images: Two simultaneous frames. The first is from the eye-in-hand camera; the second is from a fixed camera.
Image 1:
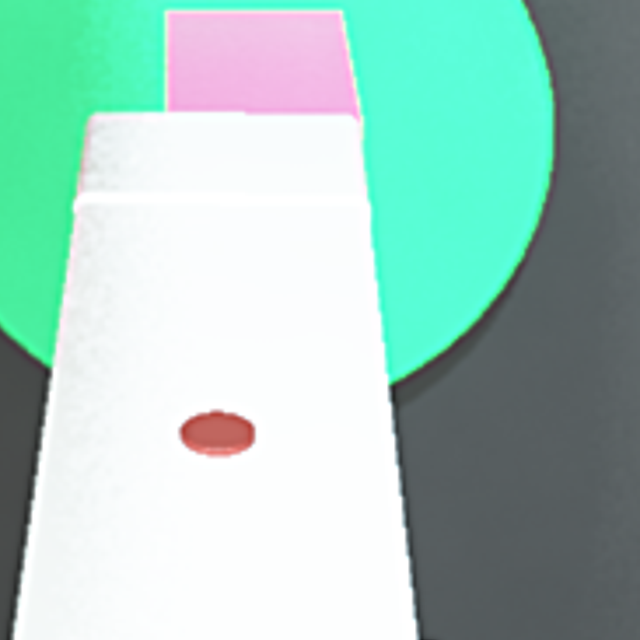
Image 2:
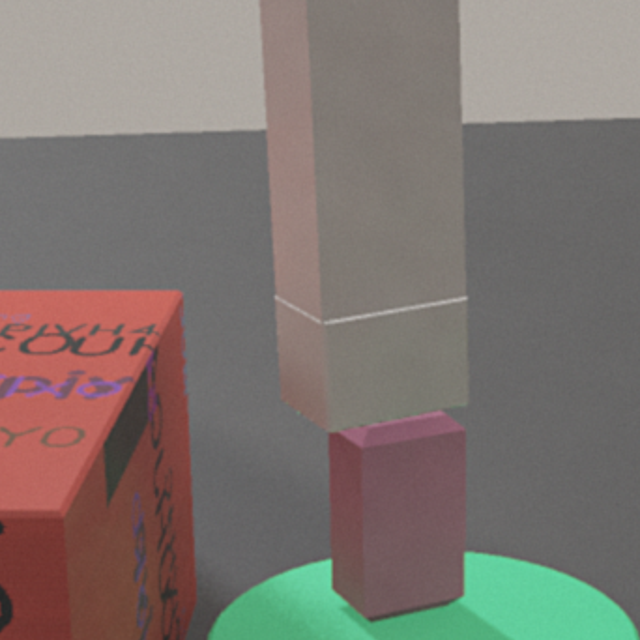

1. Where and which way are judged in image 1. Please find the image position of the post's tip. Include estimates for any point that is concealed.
[263, 192]

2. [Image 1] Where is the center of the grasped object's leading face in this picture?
[221, 206]

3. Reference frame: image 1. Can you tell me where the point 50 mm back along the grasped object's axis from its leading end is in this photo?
[216, 555]

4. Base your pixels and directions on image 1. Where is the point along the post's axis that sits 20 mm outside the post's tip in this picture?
[273, 307]

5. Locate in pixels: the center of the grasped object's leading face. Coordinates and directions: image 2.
[374, 402]

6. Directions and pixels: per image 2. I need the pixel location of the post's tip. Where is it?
[396, 413]

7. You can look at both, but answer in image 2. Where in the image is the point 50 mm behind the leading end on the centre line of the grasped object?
[359, 41]

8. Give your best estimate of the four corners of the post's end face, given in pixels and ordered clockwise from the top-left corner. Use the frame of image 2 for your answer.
[346, 413], [423, 400], [446, 414], [368, 427]

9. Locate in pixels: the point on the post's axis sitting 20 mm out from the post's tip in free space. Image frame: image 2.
[395, 276]

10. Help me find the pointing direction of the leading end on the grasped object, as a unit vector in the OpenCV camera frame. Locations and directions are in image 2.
[0.04, 0.95, 0.31]

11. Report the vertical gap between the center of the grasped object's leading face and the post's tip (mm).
2.3 mm

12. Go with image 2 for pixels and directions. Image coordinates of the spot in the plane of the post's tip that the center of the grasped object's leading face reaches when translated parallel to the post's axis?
[374, 418]

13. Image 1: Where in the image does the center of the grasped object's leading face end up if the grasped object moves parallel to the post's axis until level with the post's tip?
[221, 193]

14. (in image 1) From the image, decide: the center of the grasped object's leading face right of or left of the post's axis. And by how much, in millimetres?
left, 3.5 mm

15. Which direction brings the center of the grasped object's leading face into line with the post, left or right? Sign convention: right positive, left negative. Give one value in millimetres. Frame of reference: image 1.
3.5

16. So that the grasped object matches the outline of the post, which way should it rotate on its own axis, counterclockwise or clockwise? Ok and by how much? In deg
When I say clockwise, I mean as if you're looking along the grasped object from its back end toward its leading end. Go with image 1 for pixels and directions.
0.0 deg

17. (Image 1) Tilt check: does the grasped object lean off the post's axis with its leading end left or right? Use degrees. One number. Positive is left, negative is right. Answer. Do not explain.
-1.6

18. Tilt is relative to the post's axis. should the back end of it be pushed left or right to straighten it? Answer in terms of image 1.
right

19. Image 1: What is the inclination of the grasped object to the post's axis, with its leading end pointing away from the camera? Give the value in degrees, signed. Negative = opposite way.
0.2

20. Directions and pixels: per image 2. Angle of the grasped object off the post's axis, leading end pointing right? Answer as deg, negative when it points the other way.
1.5

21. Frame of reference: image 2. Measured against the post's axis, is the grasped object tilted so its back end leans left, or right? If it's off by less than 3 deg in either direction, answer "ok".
ok
